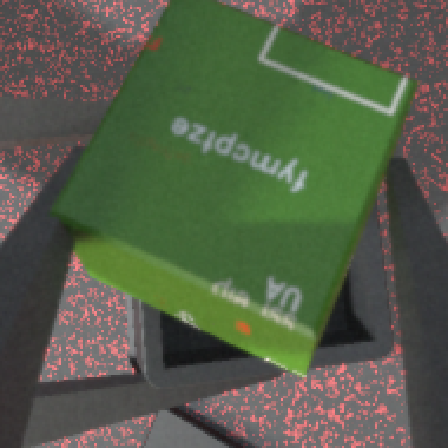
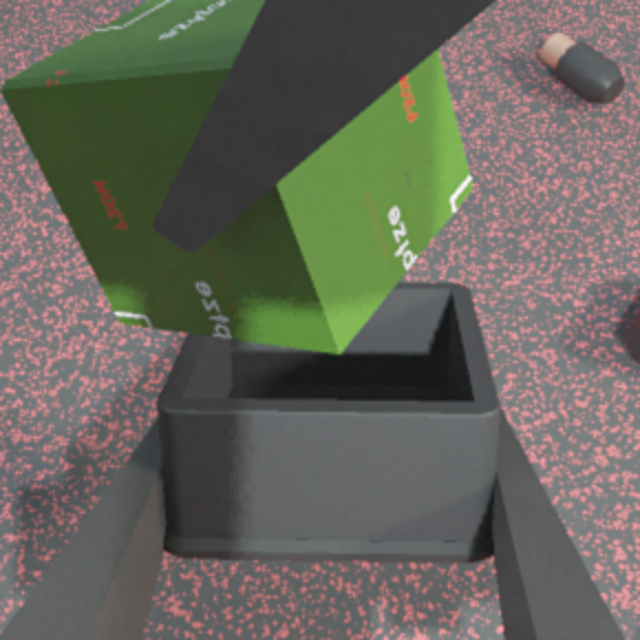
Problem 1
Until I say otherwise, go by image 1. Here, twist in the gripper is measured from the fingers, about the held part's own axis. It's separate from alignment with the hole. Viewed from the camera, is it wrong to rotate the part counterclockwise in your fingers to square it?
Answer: No
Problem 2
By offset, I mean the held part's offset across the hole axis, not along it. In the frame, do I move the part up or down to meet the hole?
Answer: down
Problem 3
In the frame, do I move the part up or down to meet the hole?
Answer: down
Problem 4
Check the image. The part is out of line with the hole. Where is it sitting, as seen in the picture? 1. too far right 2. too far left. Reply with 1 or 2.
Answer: 2
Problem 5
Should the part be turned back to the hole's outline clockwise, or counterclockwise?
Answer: counterclockwise
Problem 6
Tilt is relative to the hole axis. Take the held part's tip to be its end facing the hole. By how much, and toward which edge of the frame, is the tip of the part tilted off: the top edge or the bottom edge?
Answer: 16° toward the bottom edge
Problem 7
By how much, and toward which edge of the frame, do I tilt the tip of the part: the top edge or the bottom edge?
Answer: 16° toward the top edge
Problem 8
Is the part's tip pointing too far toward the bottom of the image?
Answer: Yes
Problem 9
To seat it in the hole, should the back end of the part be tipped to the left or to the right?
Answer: right
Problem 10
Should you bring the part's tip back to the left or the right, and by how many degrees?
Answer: The left, 11°
